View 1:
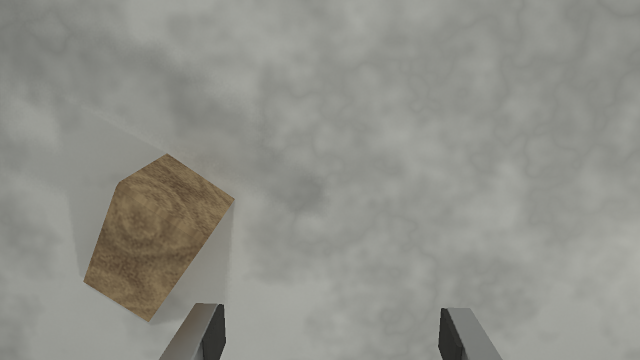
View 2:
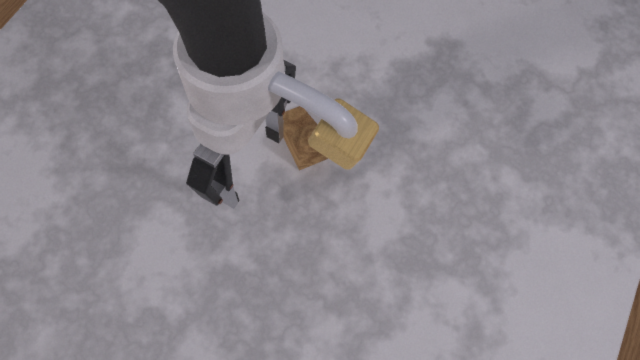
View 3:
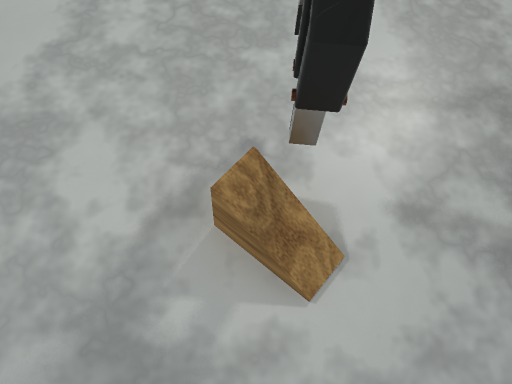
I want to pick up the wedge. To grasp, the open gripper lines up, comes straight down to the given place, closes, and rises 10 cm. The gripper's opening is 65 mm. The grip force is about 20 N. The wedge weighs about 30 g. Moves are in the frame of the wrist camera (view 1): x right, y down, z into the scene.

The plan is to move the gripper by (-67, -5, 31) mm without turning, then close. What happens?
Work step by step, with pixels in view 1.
Open fingertips: (62, 284) and (236, 287)
Their height above the table: 22 mm
Way in: clear.
The fingers overlap it by 6 mm from their tips.
They meet a corner or a slope.
That's too steep for friction to hold.
Answer: It slips out of the fingers as they lift.

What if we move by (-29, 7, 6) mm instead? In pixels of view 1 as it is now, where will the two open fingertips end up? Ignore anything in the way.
(139, 340) and (343, 344)

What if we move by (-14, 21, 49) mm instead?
(215, 338) and (374, 341)

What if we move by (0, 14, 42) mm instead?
(245, 325) and (411, 329)
